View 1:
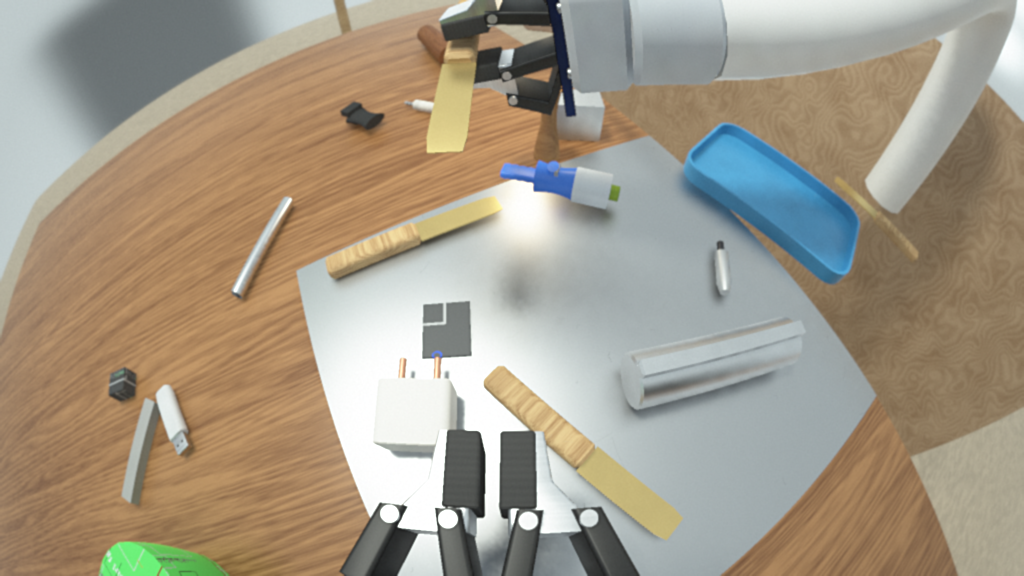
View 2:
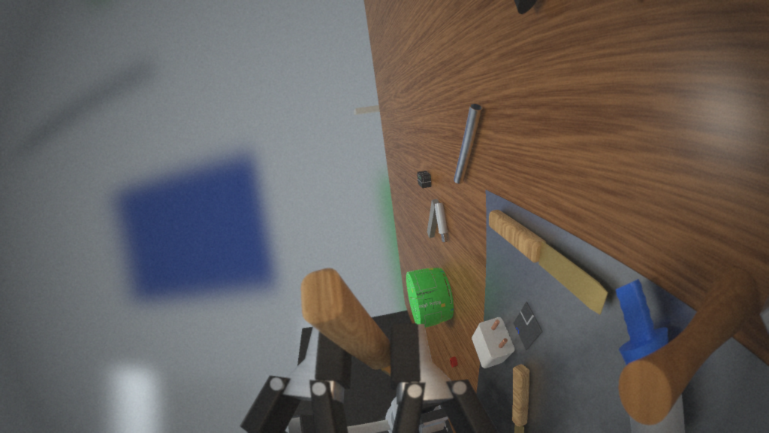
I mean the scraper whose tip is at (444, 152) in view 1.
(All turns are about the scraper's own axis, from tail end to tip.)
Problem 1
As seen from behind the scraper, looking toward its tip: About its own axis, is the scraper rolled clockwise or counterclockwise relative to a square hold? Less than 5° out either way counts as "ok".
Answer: counterclockwise
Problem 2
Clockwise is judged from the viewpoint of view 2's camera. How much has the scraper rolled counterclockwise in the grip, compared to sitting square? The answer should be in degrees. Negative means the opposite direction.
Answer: 11
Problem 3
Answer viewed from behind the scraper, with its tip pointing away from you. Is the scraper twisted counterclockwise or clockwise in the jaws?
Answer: counterclockwise
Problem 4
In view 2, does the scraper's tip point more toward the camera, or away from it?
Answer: away
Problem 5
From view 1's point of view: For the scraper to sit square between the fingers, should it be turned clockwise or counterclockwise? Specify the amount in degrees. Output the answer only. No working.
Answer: 11° counterclockwise
